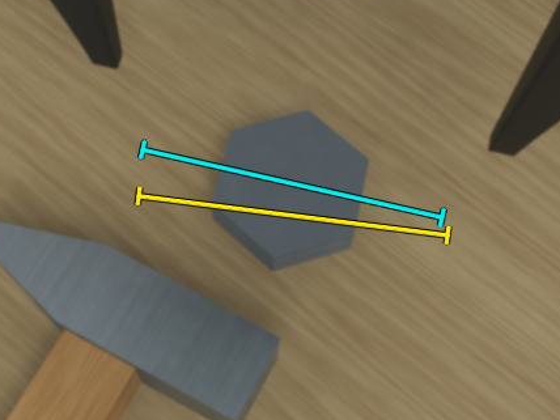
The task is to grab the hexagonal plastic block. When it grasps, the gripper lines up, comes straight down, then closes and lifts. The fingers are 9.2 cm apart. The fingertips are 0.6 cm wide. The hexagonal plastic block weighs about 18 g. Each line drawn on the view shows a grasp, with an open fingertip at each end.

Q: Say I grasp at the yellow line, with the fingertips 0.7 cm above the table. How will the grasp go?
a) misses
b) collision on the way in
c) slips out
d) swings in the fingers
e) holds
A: e
